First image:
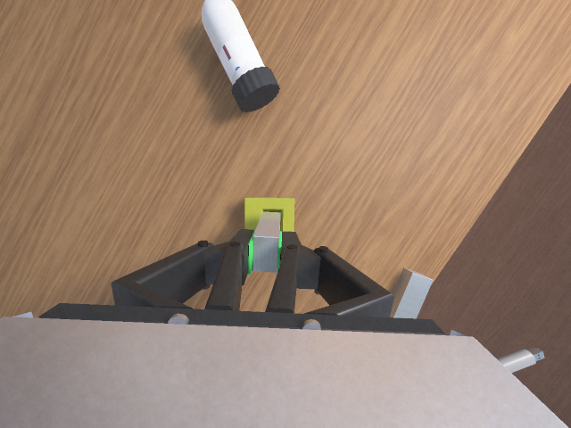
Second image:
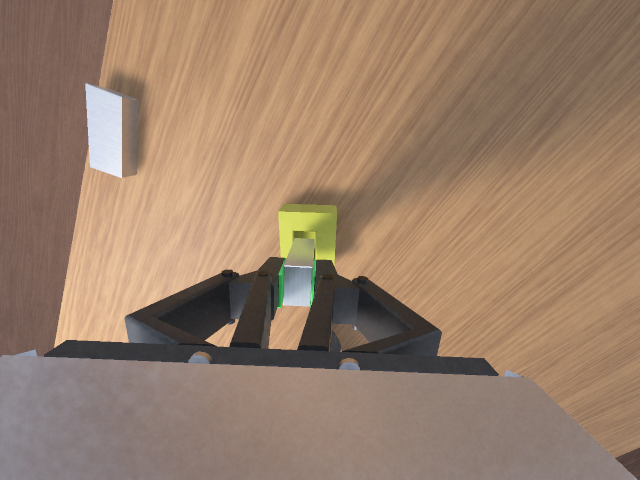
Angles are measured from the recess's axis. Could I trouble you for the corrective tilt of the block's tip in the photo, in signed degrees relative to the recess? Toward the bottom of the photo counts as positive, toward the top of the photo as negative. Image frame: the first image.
+9°
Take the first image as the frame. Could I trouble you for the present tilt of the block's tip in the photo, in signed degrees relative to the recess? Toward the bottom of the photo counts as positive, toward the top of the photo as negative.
-9°
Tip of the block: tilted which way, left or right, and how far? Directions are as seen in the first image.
3° to the right
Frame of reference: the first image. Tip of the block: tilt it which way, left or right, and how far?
3° to the left
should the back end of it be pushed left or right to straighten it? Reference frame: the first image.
right
